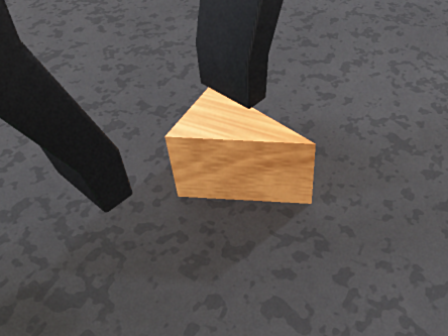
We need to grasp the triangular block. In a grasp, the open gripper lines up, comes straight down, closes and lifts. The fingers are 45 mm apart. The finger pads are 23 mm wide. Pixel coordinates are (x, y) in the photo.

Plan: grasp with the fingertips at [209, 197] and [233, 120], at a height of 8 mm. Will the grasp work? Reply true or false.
true
